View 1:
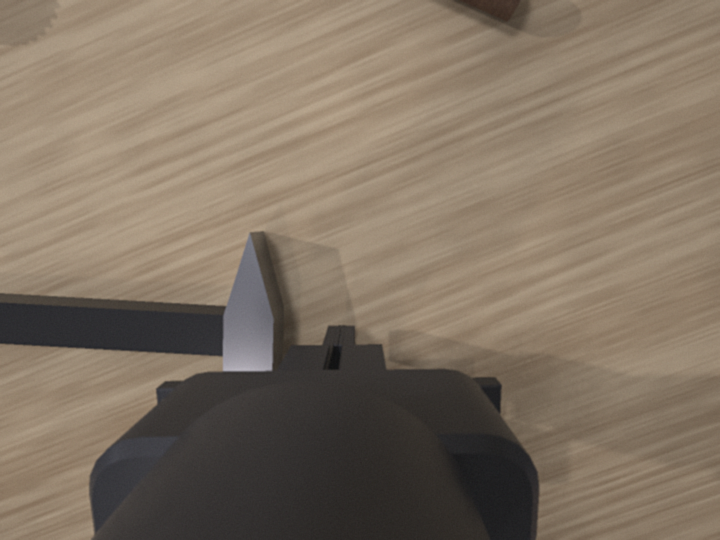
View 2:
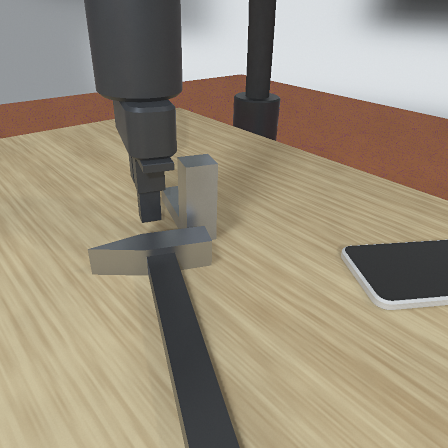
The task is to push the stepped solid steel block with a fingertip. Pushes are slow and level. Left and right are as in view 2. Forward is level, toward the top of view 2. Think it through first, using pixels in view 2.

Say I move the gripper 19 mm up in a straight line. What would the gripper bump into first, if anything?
Path of the gripper's tip: (150, 218) to (148, 199)
Height above the table: 17 mm to 36 mm
Nothing is in the way.
Answer: Nothing
